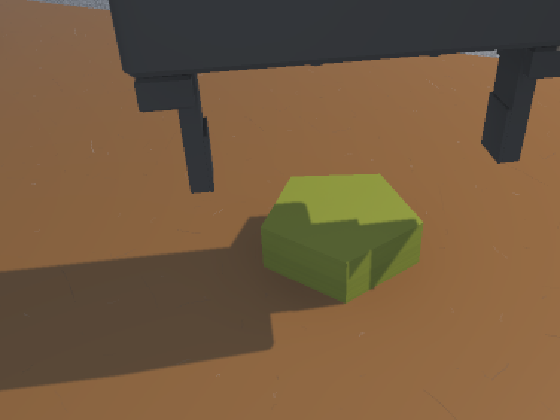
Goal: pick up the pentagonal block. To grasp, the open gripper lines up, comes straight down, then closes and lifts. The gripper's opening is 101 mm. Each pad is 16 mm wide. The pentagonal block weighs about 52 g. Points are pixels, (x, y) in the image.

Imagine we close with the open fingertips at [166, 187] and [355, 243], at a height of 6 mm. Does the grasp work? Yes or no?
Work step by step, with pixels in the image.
Way in: a finger hits the pentagonal block at [363, 207].
Answer: No
